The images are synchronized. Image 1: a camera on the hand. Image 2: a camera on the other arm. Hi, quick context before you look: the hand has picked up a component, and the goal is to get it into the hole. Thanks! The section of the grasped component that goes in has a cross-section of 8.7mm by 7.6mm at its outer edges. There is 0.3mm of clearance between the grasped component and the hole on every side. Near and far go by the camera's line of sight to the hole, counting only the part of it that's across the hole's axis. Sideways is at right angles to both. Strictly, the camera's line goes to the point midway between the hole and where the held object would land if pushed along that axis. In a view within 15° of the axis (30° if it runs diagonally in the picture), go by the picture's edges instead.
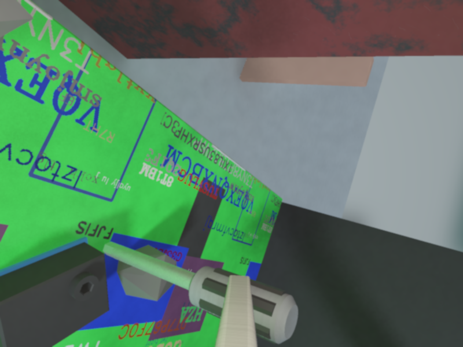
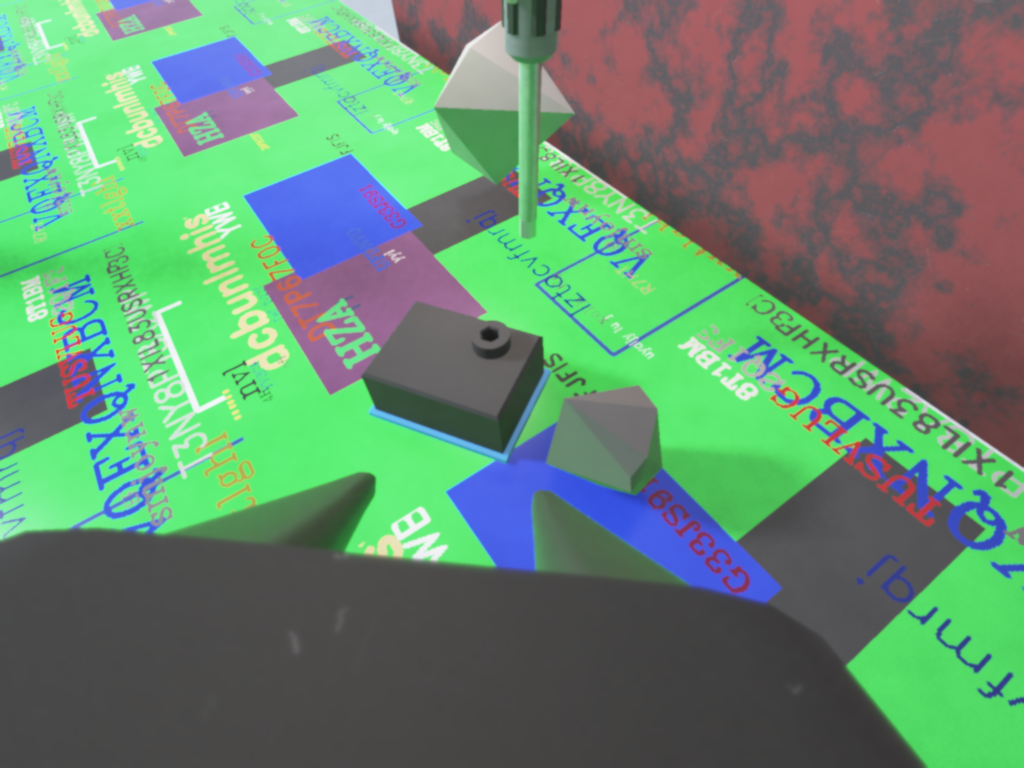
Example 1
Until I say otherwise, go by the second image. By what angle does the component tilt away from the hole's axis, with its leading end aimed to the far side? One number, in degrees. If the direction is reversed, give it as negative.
-5
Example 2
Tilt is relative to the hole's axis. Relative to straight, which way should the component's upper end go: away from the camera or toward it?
Its upper end should go toward the camera.
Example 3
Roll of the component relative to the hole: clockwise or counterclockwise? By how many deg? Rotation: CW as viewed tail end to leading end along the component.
1 deg counterclockwise
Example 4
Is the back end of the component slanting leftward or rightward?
It slants rightward.
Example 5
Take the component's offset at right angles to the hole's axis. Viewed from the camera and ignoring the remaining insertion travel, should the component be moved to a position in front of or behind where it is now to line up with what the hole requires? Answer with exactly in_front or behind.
in_front
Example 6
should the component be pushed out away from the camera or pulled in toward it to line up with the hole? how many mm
pulled in toward the camera, 37.0 mm
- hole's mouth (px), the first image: (86, 288)
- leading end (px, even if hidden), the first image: (108, 247)
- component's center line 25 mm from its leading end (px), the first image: (132, 257)
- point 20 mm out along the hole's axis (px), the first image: (102, 299)
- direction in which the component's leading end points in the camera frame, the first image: [-0.82, -0.10, 0.56]
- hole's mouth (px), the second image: (490, 334)
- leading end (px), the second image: (527, 235)
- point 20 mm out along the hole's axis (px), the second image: (486, 304)
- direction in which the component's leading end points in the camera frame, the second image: [0.01, 0.67, 0.74]
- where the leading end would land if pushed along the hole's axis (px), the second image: (529, 278)
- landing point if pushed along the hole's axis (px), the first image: (85, 234)
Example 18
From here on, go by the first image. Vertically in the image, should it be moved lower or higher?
Lower
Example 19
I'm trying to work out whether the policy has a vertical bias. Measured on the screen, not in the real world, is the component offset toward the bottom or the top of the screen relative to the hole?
Top
